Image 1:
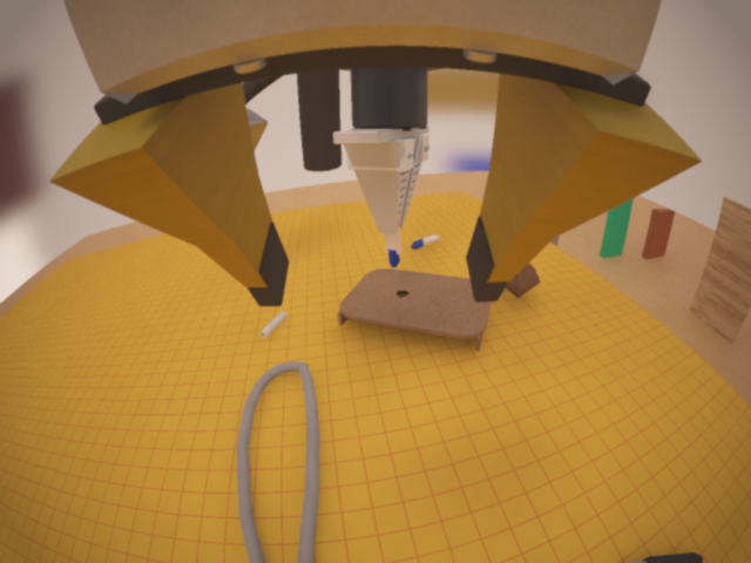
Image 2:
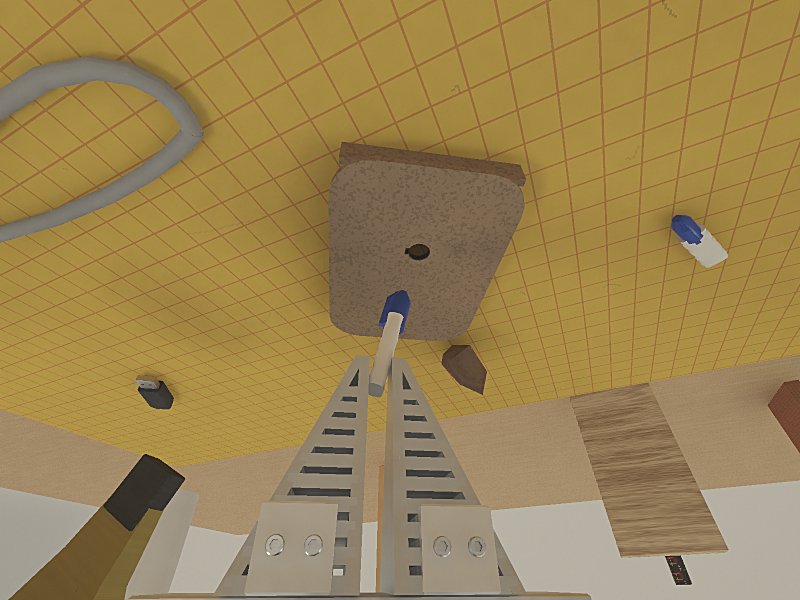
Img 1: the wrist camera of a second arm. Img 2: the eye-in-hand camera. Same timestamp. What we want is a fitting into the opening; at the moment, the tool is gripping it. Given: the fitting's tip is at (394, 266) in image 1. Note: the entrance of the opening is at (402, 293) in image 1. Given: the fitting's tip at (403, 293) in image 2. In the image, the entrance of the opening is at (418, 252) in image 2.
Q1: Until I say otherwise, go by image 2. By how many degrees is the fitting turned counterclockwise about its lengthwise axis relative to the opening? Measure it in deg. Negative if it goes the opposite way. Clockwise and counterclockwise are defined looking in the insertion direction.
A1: +1

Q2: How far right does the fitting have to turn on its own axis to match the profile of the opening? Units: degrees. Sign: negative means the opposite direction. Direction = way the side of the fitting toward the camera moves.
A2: +1

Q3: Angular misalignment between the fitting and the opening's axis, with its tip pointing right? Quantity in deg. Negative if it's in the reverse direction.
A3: +14

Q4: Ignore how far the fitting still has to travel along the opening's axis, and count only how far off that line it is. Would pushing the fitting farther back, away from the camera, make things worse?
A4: No

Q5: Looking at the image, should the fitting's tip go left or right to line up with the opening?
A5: Right

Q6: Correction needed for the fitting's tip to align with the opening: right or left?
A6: Right
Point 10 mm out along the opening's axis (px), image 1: (402, 282)
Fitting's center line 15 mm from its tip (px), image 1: (393, 249)
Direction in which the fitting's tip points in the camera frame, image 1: [0.10, 0.73, 0.67]
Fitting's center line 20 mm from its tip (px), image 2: (390, 334)
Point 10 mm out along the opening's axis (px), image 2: (419, 268)
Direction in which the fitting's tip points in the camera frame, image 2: [0.23, -0.76, 0.61]
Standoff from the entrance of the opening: 0.0275 m
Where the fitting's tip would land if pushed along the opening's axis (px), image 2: (402, 246)
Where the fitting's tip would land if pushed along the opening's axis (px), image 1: (396, 298)

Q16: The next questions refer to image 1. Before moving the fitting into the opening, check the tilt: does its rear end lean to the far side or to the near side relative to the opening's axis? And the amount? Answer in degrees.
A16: 14° to the near side

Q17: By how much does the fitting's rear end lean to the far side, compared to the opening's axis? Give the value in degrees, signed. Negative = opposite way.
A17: -14

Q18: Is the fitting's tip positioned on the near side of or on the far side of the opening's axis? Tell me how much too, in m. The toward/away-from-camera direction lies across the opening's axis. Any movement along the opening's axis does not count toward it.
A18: 0.0066 m to the near side
